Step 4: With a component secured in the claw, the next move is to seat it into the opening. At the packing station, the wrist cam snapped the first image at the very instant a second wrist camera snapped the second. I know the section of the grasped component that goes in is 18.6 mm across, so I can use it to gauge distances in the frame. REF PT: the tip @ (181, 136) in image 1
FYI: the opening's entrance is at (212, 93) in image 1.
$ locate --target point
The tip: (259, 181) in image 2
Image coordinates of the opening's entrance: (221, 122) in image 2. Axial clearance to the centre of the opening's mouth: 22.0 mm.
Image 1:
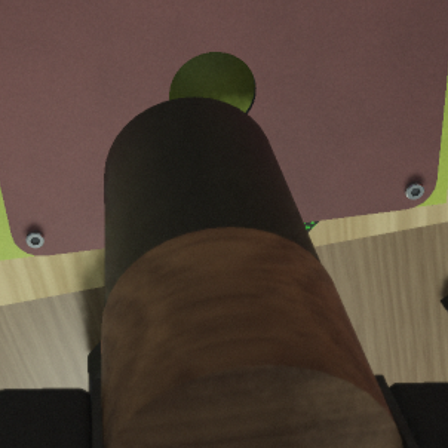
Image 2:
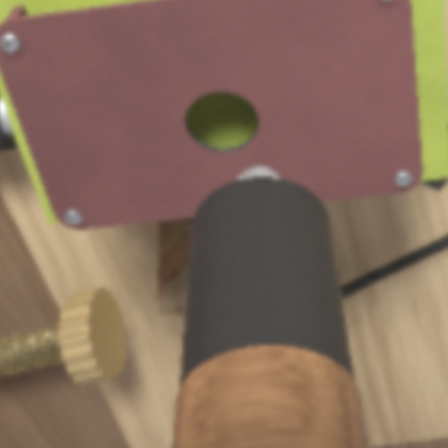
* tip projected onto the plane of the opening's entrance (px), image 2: (259, 123)
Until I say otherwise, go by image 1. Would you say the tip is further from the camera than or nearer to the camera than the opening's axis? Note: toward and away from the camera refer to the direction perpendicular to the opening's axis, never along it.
nearer
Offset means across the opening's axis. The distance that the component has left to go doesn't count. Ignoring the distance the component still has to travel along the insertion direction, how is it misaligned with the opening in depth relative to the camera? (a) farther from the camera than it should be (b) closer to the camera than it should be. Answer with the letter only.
b
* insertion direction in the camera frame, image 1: [-0.05, -0.49, 0.87]
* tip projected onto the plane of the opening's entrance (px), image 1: (168, 91)
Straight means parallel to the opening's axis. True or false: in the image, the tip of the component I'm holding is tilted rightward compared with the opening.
True
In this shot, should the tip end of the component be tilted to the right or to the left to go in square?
It should be tilted to the left.
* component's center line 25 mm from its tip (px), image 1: (194, 203)
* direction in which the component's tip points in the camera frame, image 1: [-0.02, -0.49, 0.87]
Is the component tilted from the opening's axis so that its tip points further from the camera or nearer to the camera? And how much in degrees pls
1° further
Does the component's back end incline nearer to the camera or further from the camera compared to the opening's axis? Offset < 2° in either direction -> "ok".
ok
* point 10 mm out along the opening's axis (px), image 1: (220, 112)
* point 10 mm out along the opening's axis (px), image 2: (219, 146)
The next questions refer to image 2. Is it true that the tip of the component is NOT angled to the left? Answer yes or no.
no
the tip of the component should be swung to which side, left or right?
right
